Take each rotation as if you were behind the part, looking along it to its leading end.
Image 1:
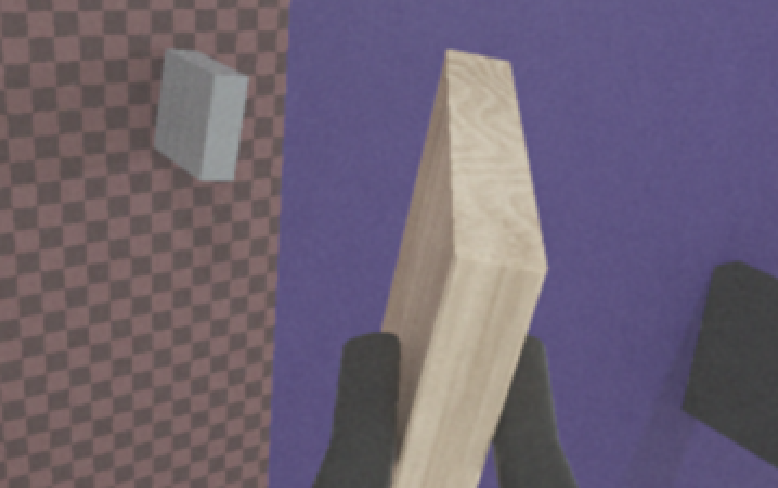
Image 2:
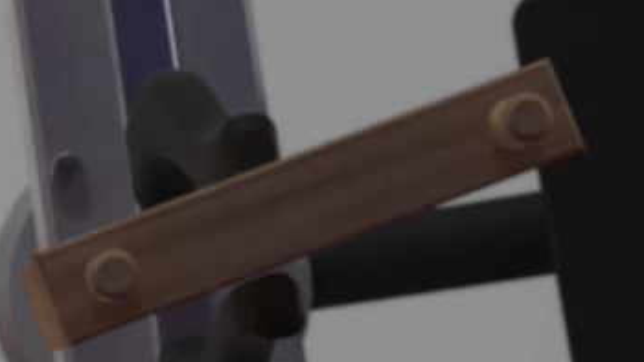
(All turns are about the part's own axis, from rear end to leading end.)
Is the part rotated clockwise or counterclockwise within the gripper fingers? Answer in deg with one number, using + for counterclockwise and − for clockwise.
-13.0
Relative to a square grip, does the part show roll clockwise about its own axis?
yes
